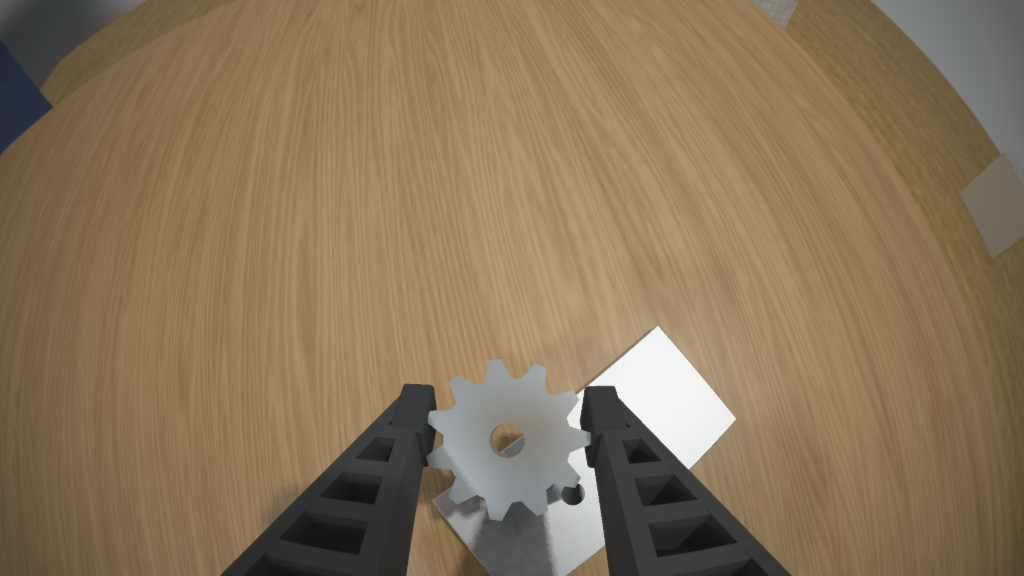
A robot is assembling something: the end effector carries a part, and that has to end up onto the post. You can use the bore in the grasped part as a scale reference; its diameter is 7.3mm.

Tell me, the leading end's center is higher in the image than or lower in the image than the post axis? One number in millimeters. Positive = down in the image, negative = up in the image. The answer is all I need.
-14.8

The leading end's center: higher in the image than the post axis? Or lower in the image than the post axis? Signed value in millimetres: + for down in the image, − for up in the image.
-14.8

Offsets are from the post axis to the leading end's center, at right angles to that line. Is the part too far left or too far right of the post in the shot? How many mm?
Left, 17.7 mm

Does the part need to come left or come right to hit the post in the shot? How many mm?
Right, 17.7 mm

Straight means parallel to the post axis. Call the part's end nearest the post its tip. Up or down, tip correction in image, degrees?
Down 5°
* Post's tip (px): (573, 494)
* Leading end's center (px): (508, 439)
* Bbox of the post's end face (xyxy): [561, 482, 585, 505]
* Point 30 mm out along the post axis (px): (595, 504)
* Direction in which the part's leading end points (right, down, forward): [0.02, 0.31, 0.95]

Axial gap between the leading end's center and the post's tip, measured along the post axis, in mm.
Can't tell exactly from nearly end-on: probably 18 to 30 mm. A look from the side would settle it.
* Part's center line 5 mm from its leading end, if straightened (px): (508, 437)
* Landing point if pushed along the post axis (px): (508, 442)
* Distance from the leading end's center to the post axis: 23.0 mm
